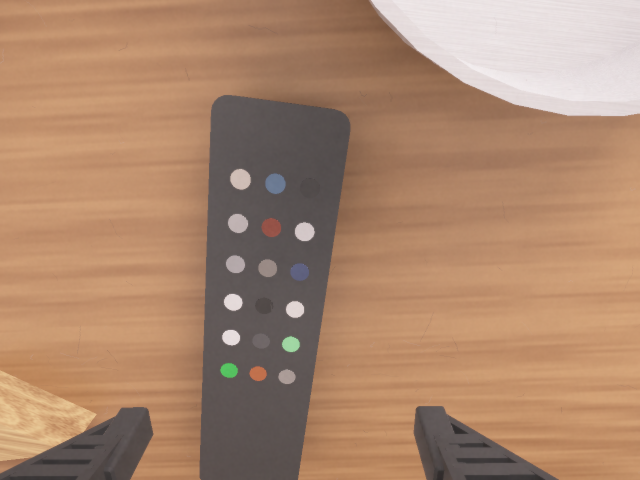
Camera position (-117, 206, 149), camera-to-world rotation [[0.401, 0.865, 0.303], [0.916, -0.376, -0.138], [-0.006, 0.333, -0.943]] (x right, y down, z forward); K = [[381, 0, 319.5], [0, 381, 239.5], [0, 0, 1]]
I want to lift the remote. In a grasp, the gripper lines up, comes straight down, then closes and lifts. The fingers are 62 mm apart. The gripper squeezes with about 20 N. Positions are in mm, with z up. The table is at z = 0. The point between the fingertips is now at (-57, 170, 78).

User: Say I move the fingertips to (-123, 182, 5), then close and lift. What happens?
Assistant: A finger hits the remote on the way in.

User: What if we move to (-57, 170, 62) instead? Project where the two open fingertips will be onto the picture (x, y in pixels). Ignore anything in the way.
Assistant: (176, 375) and (400, 373)

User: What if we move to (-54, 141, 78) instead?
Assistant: (58, 465) and (306, 465)

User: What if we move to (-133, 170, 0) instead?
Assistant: (130, 107) and (298, 105)

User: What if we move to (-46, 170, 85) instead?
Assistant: (165, 477) and (436, 476)
